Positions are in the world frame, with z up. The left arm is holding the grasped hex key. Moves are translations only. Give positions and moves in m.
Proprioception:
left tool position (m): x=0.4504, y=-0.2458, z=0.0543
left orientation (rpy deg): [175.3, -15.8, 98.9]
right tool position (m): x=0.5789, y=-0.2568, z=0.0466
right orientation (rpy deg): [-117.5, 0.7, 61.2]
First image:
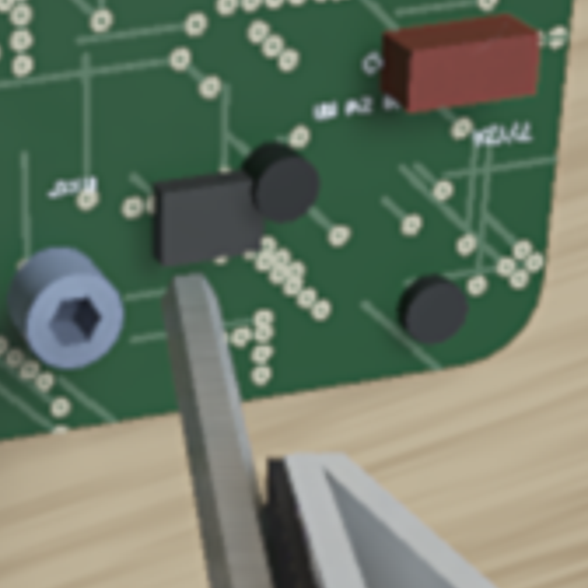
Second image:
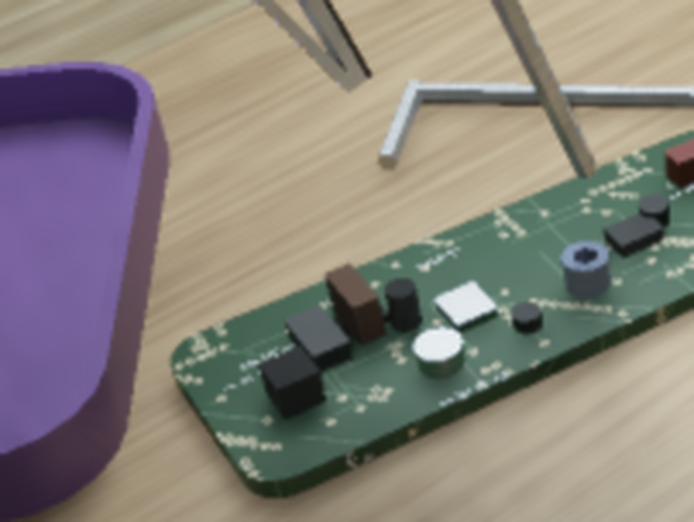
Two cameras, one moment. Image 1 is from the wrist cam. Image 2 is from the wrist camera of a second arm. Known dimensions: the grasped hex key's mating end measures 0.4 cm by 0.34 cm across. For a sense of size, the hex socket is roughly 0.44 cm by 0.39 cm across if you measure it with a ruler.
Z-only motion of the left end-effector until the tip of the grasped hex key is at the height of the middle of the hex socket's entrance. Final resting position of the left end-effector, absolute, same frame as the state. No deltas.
x=0.4504, y=-0.2458, z=0.0430
